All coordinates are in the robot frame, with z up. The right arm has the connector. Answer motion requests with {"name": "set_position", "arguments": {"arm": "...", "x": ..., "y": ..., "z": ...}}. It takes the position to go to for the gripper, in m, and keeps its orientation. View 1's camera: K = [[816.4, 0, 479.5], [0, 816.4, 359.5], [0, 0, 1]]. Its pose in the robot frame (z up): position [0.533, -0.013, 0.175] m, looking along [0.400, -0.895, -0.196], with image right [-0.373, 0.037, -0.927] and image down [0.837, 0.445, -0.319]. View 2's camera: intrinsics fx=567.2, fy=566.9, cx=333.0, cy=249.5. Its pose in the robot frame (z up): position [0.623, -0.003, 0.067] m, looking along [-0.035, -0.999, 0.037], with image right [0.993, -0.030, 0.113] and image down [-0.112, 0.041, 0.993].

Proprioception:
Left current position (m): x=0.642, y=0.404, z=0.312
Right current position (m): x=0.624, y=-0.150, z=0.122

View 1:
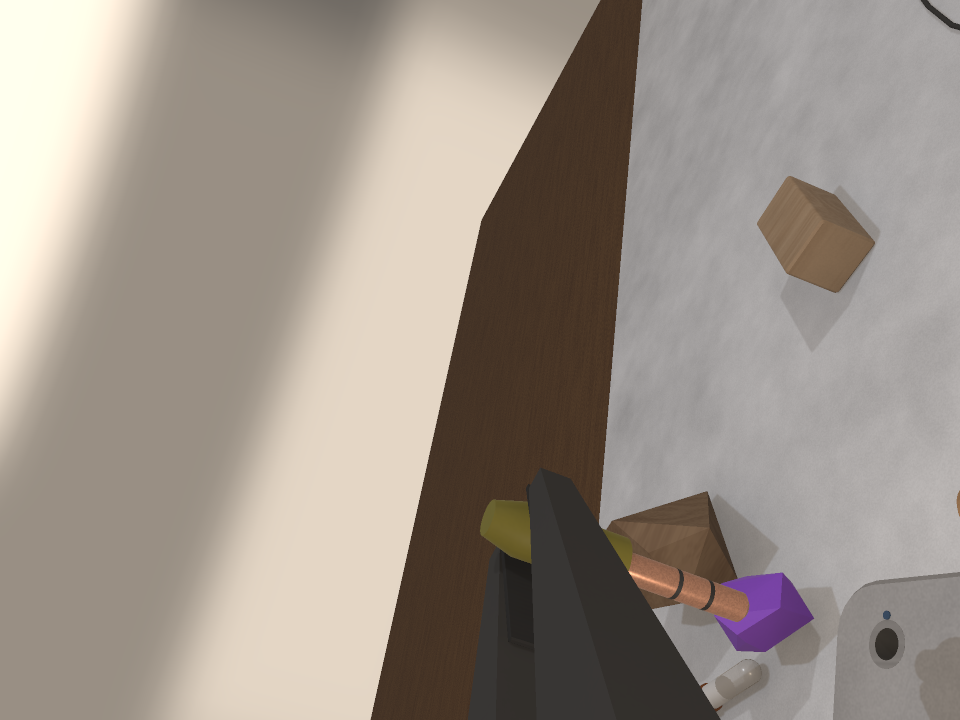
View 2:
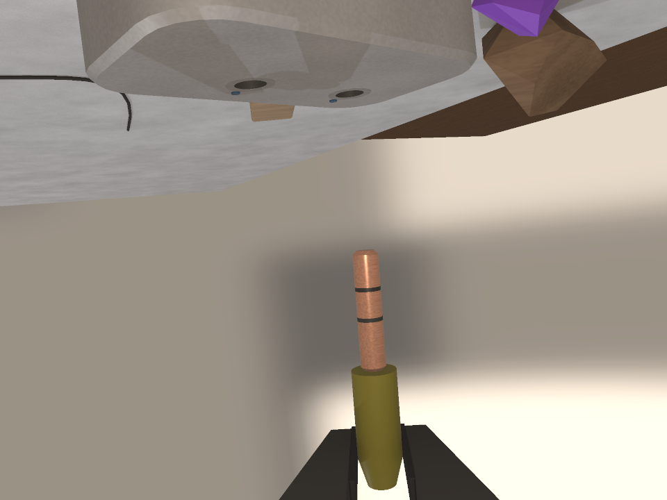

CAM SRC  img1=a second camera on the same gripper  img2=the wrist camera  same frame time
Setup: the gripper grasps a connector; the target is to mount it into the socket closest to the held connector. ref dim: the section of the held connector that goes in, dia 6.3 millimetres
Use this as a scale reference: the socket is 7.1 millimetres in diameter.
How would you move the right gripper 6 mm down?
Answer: {"name": "set_position", "arguments": {"arm": "right", "x": 0.624, "y": -0.150, "z": 0.116}}
